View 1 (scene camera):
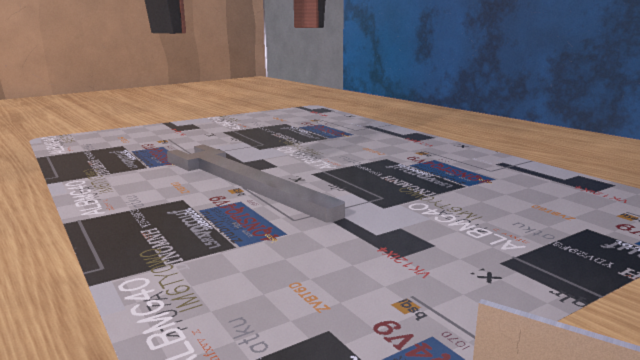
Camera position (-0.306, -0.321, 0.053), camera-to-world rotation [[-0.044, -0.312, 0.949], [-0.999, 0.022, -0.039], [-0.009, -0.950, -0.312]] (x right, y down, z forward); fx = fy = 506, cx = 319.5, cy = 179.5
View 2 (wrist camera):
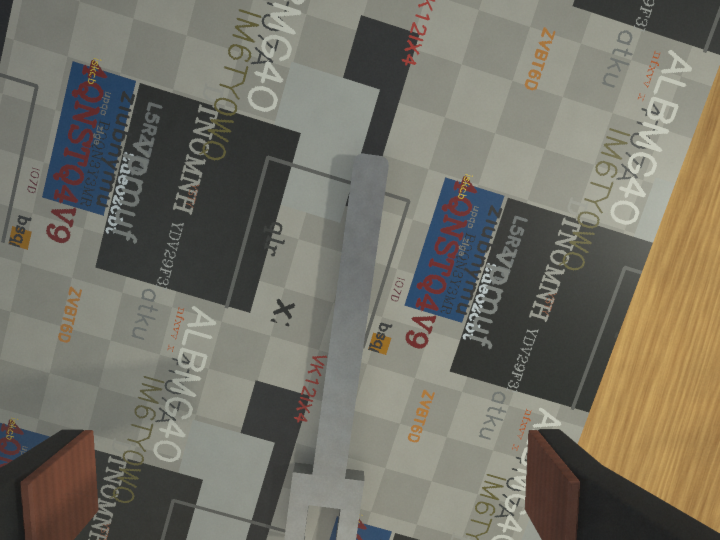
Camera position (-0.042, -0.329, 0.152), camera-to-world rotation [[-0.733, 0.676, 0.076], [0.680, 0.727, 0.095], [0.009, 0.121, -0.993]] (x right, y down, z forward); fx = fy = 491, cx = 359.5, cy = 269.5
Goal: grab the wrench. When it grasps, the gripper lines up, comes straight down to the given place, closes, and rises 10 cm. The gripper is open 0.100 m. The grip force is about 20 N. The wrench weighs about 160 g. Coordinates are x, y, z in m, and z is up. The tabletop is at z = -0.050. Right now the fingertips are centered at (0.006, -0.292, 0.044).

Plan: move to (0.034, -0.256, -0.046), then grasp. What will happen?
It's held firmly, and lifts cleanly.

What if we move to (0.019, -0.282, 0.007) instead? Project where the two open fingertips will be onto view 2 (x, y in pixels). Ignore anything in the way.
(154, 455) and (475, 454)

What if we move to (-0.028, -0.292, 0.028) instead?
(220, 352) and (604, 352)
